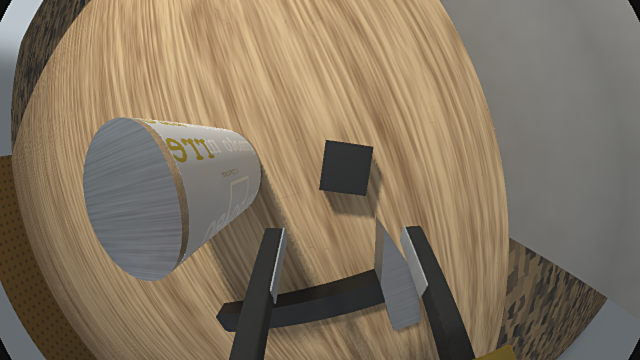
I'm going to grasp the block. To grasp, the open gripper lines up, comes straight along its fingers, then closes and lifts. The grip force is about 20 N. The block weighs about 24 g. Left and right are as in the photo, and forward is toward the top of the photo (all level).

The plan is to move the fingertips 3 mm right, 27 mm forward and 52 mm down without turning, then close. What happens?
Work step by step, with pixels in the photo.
Open fingertips: (301, 170) and (385, 170)
Their height above the table: 17 mm
Way in: clear.
The fingers overlap it by 8 mm from their tips.
Width at the pads: 34 mm
Once gripped, the pads press on it about 10° from head-on.
Weight: about 24 g
Center of mass: (344, 166)
The pads can hold that.
Answer: It's held firmly, and lifts cleanly.
